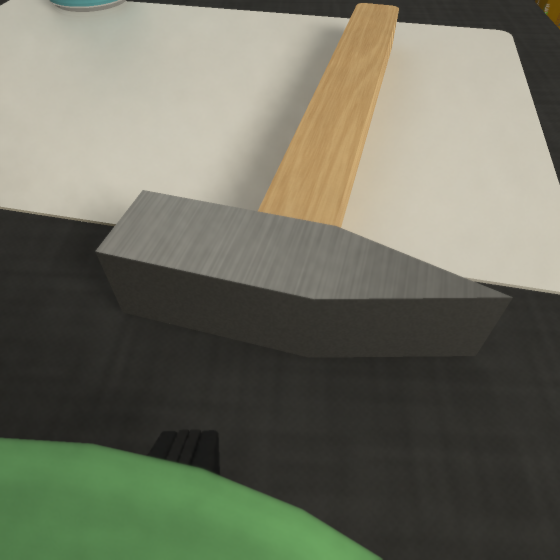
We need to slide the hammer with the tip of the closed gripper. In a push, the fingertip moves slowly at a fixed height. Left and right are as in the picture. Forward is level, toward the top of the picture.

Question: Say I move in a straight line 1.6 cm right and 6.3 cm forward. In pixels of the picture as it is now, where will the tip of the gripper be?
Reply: (267, 259)

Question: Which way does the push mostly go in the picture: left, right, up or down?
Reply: up

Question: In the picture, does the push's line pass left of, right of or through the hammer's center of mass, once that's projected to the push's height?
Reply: Through it

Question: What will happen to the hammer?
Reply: It slides along with almost no turn.

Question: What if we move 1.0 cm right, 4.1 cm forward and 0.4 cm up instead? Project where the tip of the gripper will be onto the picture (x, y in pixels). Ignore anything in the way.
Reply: (243, 306)

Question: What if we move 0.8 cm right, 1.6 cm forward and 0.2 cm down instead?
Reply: (231, 400)

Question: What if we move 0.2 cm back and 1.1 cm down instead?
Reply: (197, 491)
